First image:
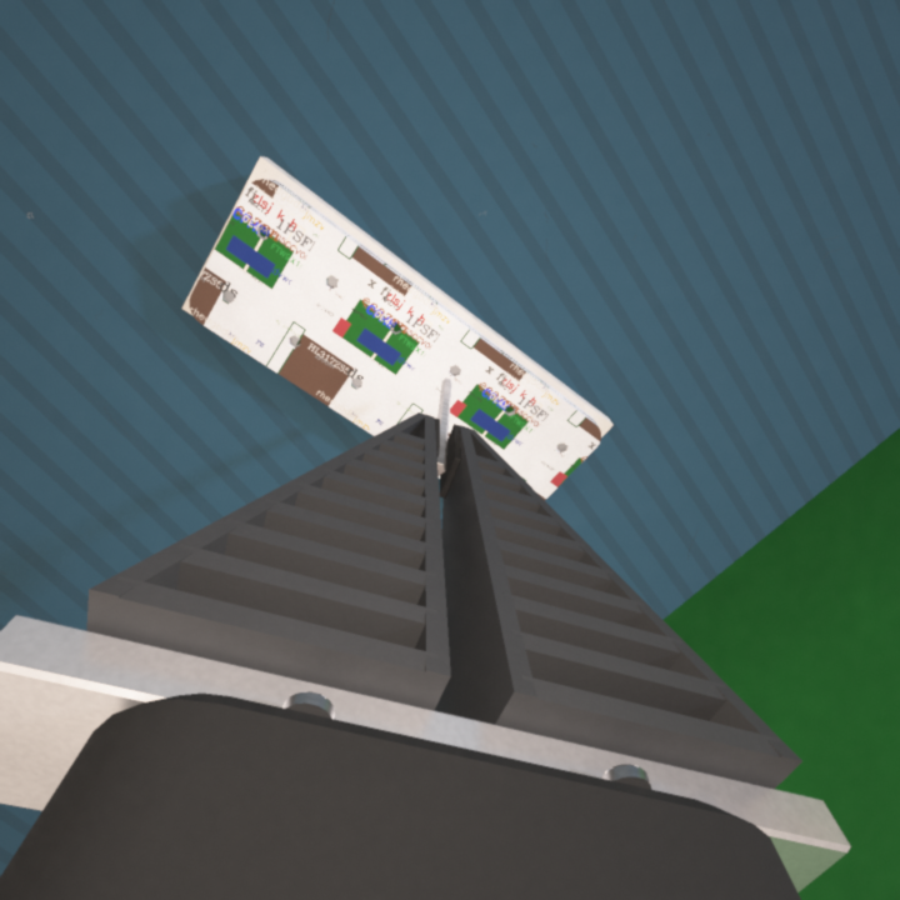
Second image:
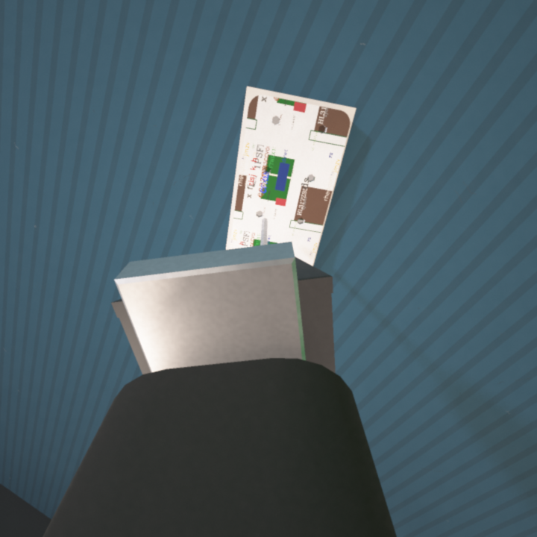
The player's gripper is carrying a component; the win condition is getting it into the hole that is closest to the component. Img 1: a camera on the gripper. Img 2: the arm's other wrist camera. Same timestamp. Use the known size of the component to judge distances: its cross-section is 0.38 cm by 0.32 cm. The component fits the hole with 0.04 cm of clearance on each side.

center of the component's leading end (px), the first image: (446, 382)
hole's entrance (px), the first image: (455, 371)
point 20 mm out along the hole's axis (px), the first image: (455, 389)
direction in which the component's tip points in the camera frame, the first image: [0.04, -0.42, 0.91]
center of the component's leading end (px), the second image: (264, 220)
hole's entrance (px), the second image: (259, 214)
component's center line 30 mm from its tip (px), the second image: (264, 241)
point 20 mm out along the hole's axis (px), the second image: (259, 225)
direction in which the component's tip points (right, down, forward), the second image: [0.01, -0.49, 0.87]
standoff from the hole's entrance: 7 mm
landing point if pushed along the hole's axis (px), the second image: (264, 216)
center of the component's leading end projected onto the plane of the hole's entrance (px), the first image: (447, 376)

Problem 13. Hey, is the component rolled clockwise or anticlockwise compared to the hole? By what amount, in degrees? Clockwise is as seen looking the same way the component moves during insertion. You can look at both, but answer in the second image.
Hard to tell from this view: probably between 0° and 31° anticlockwise. A closer look or another angle would help.

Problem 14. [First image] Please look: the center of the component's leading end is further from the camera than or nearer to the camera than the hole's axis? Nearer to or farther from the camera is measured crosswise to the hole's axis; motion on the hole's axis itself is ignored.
further

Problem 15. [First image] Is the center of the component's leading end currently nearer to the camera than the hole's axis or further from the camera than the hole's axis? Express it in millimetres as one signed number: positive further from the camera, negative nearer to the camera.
+2
